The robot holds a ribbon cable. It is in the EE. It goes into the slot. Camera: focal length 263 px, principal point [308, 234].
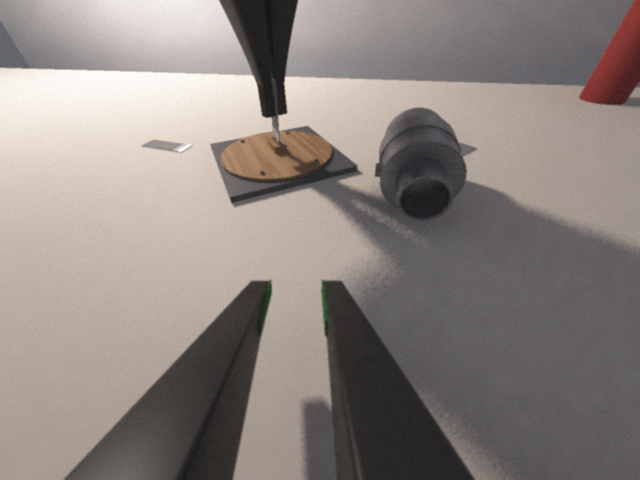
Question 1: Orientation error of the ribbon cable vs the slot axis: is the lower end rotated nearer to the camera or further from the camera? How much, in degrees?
further, 9 degrees
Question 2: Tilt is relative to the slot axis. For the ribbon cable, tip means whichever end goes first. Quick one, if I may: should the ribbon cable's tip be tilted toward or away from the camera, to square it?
Toward
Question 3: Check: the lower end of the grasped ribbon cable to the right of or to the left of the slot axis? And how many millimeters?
0 mm
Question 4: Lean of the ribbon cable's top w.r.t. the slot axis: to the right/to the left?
right
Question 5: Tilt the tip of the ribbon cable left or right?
Right
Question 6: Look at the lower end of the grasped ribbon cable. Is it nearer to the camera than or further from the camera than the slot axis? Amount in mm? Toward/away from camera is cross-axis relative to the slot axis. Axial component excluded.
Can't tell exactly from this view: probably between 8 mm nearer and 2 mm further. A closer look or another angle would help.
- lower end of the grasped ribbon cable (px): [276, 140]
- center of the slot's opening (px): [276, 140]
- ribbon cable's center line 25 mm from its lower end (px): [274, 112]
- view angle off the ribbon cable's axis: 60 degrees
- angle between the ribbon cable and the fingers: 13 degrees
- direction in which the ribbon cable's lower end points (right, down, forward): [-0.02, 0.64, 0.76]
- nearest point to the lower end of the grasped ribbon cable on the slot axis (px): [276, 139]
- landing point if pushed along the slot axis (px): [276, 141]
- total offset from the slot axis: 2 mm
